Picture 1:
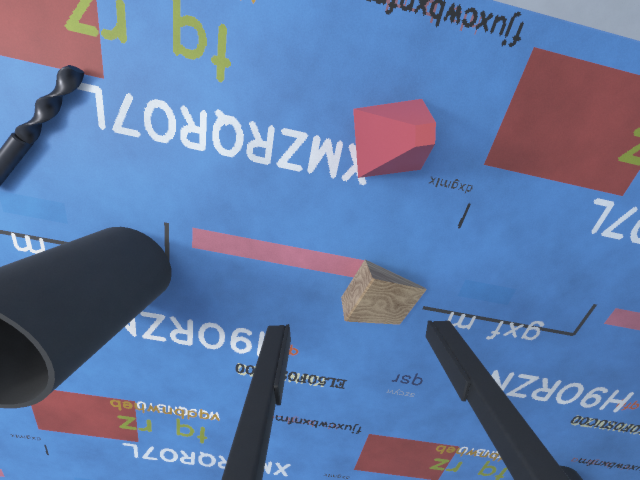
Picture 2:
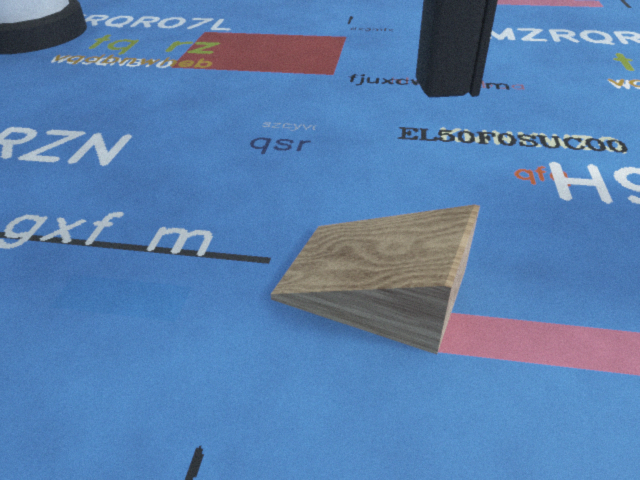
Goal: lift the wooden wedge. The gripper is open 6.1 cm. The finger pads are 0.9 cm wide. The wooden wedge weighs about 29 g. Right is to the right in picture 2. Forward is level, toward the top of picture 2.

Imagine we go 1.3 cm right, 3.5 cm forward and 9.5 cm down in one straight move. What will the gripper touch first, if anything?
The wooden wedge
